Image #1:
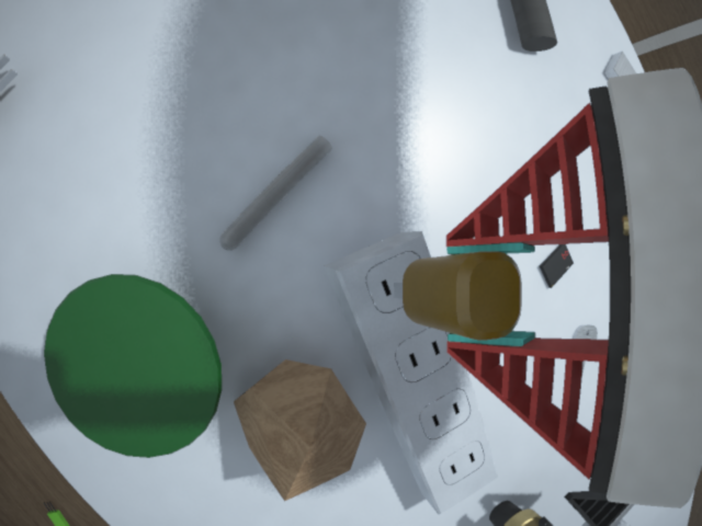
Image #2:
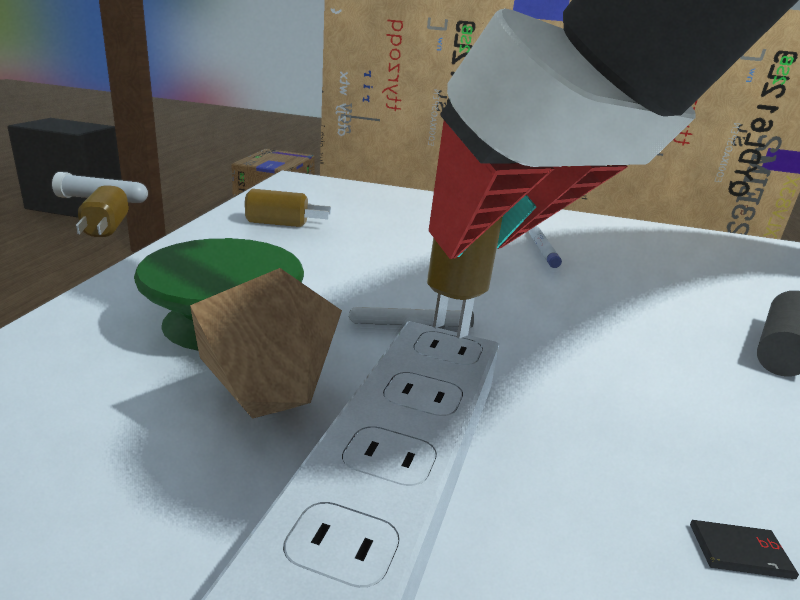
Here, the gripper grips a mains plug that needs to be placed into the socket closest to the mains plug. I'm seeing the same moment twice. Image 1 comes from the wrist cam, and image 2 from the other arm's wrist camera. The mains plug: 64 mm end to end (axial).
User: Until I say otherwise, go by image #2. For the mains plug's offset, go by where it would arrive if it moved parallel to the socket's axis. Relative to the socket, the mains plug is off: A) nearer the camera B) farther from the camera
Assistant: A

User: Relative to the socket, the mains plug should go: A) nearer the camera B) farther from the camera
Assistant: B

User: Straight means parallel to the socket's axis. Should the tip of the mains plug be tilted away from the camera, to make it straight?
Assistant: Yes

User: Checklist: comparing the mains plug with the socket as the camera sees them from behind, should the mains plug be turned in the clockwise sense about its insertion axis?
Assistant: No
